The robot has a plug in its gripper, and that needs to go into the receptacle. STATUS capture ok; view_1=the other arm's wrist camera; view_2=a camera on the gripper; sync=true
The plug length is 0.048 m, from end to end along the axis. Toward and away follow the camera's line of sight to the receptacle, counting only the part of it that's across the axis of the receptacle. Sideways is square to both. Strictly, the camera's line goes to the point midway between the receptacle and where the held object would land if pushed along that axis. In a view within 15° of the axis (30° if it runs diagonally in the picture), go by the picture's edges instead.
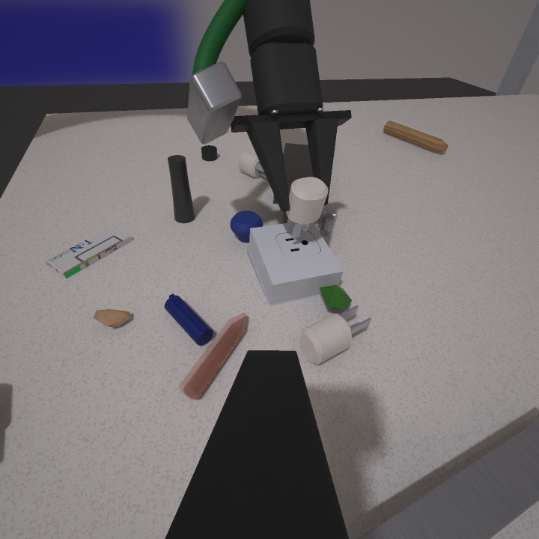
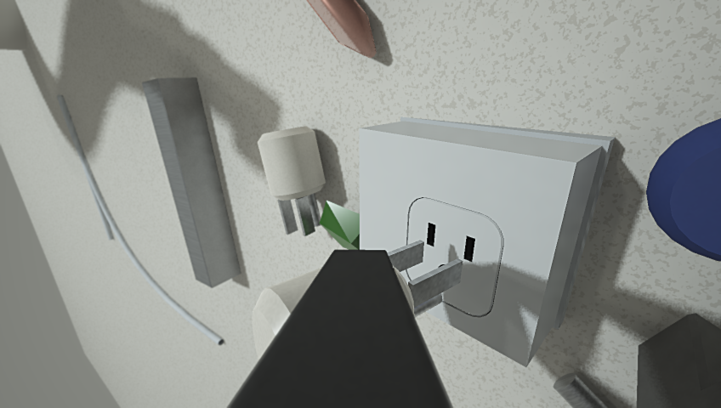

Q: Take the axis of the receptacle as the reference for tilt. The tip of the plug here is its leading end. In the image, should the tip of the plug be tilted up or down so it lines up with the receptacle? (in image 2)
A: up
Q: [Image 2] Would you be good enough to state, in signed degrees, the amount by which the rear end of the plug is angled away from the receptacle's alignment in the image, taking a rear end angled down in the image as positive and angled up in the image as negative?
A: -7°
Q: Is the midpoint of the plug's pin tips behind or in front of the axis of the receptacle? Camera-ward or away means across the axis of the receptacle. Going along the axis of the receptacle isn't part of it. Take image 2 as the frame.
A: in front
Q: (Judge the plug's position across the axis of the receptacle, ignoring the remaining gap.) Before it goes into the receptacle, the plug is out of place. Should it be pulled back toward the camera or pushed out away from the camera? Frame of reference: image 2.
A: Pushed out
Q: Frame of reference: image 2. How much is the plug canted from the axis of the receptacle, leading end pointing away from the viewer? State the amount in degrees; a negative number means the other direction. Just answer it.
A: -5
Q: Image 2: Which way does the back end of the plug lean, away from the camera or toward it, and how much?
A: Away from the camera, 5 degrees.
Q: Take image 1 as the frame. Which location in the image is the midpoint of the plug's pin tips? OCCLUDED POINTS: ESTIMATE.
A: (298, 230)
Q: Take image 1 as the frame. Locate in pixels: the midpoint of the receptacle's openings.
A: (298, 243)
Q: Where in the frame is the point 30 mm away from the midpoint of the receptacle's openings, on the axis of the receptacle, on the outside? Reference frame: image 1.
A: (303, 215)
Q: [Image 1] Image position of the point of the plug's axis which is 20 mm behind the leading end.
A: (302, 213)
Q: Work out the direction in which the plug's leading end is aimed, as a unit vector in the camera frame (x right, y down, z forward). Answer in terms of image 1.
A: [-0.12, 0.57, 0.81]
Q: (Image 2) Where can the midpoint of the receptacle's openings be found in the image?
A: (447, 256)
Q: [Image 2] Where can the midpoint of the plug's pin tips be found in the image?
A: (438, 276)
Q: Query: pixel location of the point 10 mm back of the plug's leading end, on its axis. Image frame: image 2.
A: (412, 289)
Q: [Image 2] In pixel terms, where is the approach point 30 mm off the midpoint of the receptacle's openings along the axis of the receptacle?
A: (381, 302)
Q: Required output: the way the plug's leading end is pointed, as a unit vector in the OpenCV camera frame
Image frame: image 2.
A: [0.80, -0.21, 0.57]
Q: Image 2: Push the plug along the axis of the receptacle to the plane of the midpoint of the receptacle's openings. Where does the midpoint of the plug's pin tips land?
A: (459, 260)
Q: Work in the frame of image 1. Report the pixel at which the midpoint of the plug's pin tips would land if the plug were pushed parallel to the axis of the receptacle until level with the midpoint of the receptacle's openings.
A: (296, 240)
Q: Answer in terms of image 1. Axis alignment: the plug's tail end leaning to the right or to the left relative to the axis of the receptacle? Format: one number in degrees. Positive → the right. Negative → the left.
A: 3
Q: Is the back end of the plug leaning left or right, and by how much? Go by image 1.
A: Right, 3°
